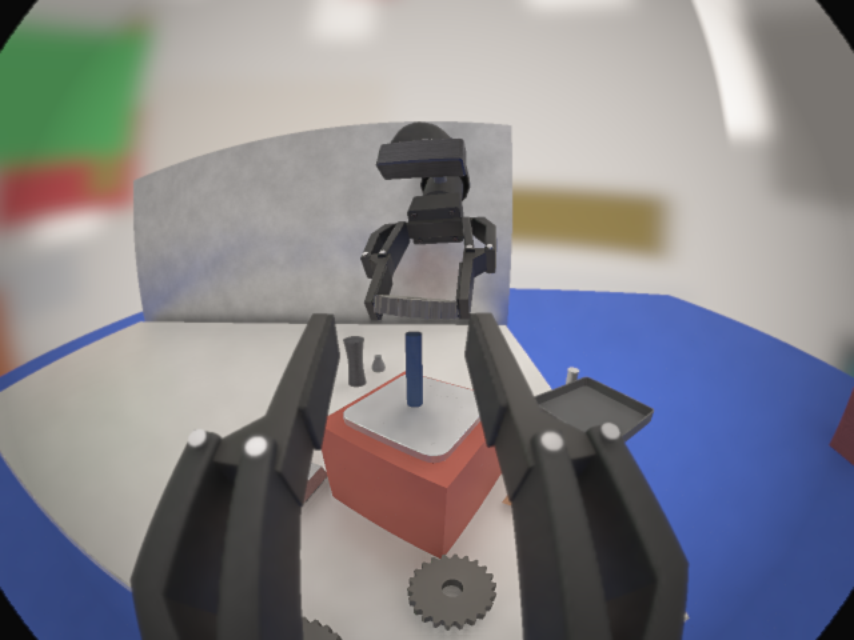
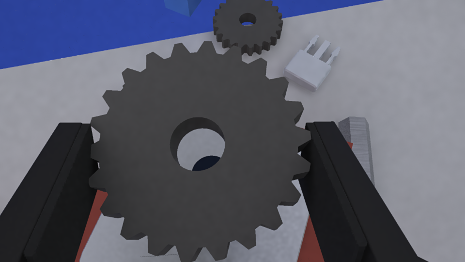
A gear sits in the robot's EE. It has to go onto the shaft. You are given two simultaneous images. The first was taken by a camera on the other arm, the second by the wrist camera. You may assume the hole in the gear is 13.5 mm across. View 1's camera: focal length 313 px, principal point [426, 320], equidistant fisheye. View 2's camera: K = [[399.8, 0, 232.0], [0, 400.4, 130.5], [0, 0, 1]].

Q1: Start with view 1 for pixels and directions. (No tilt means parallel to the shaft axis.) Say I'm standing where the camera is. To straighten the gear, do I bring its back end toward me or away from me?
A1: Toward
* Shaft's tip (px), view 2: [211, 173]
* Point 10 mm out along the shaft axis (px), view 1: [413, 319]
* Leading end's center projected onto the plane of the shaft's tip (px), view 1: [415, 334]

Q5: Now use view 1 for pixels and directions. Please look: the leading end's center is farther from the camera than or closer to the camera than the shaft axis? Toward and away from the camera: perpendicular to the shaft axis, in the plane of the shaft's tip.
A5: Closer

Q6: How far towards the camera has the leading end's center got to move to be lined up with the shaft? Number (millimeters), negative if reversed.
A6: -1.4

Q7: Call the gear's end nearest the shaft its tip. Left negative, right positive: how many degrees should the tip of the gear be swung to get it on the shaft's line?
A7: 5°

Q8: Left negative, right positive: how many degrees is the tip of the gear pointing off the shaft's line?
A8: -5°
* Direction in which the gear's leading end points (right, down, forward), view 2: [0.04, 0.26, 0.96]
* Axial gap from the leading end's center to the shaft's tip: 14.1 mm
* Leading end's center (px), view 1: [415, 314]
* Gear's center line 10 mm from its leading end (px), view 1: [416, 298]
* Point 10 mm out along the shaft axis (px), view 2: [209, 161]
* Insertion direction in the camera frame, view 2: [0.00, 0.44, 0.90]
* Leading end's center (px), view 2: [202, 152]
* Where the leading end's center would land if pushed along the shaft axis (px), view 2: [205, 171]
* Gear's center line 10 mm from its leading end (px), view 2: [197, 143]
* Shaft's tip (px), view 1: [413, 333]

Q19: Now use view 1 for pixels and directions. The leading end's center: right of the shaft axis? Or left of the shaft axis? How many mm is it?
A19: 1.4 mm right

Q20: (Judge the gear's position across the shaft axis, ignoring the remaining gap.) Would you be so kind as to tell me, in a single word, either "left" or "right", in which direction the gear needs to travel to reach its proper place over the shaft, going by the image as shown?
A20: left

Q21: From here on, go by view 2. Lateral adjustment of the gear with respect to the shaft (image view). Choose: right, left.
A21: Right

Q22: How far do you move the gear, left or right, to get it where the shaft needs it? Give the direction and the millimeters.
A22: 1.6 mm right

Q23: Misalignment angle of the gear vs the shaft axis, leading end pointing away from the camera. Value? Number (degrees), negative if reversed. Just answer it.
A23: 10
